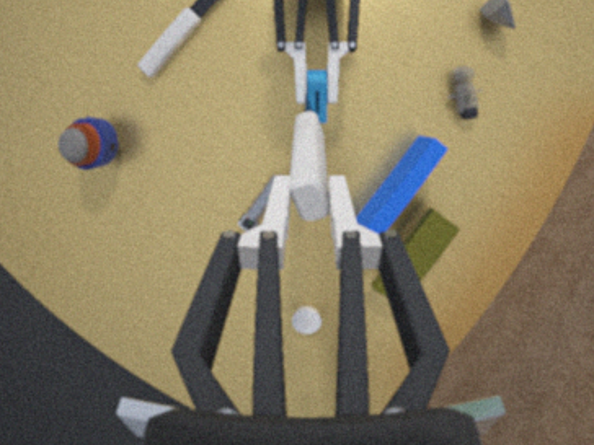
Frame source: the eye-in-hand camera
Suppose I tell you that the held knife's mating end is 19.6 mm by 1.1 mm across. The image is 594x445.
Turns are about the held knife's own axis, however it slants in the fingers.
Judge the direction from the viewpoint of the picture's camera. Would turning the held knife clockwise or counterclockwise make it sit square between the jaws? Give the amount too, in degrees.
18 degrees clockwise
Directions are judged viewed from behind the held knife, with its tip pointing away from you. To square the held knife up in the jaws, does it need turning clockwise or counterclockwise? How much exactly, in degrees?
18 degrees clockwise
